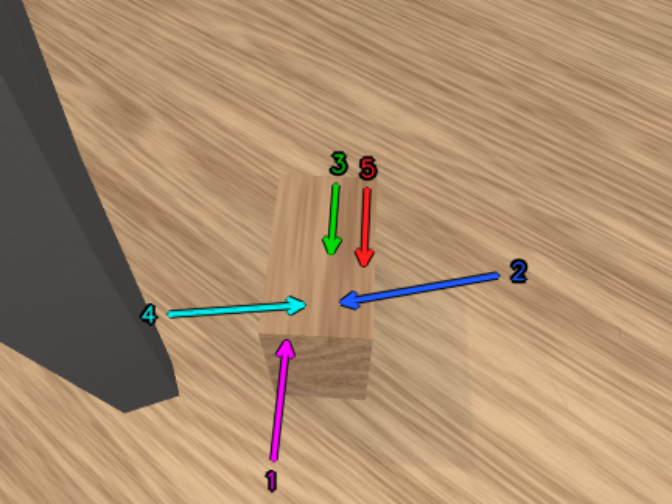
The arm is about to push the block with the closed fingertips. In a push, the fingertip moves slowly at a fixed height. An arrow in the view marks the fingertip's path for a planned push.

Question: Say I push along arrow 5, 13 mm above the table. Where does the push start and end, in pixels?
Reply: From (367, 189) to (363, 263)

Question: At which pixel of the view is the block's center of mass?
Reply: (324, 290)

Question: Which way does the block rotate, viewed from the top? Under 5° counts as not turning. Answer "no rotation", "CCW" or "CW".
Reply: CW
